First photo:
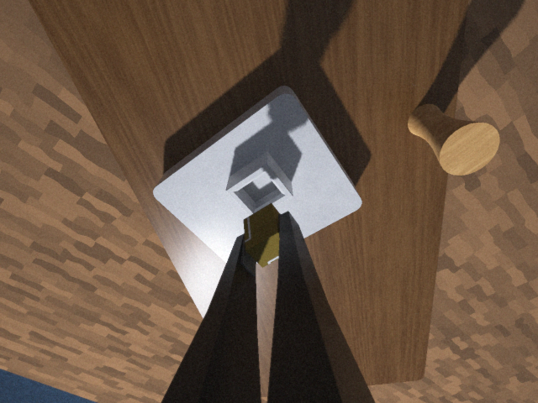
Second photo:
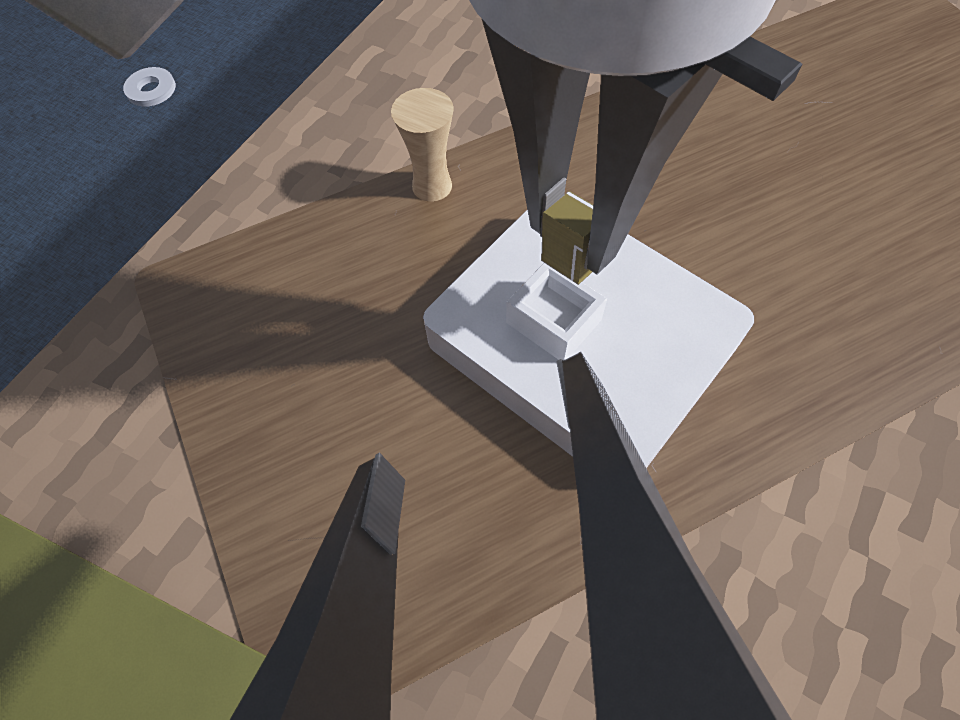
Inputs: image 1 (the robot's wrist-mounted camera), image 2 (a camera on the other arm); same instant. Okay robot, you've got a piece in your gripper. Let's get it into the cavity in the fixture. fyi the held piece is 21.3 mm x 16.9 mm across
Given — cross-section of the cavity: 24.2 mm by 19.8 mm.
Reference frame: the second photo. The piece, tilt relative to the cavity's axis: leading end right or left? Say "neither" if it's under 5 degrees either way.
neither
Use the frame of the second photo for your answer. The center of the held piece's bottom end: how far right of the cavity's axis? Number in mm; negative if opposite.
4.0
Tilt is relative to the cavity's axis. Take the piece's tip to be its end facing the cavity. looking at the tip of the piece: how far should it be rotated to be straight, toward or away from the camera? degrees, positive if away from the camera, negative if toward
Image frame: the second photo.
+6°
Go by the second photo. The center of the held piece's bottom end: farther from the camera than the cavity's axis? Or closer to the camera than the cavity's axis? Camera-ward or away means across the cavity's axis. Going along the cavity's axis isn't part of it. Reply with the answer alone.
Farther
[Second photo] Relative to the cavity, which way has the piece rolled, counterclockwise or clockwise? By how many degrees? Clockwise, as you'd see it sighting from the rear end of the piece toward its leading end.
3 degrees clockwise
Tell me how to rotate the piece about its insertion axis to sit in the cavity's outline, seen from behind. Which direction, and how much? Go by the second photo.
Counterclockwise, 3 degrees
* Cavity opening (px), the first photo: (259, 193)
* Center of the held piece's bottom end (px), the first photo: (264, 219)
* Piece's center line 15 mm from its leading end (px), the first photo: (267, 234)
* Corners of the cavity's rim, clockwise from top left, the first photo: (237, 192), (265, 174), (281, 194), (254, 211)
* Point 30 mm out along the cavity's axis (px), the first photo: (258, 218)
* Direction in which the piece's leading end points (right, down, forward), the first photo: [-0.12, -0.54, 0.83]
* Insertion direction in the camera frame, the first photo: [0.00, -0.54, 0.84]
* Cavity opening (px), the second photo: (556, 299)
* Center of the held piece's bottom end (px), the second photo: (571, 262)
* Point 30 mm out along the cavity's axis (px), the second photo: (562, 262)
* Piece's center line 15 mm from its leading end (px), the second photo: (574, 238)
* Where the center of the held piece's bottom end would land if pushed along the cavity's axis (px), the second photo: (566, 290)
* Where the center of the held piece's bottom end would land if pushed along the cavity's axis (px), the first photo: (264, 200)
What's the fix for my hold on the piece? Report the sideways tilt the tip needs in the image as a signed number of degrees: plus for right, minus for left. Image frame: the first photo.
7°
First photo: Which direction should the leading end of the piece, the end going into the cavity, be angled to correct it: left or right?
right
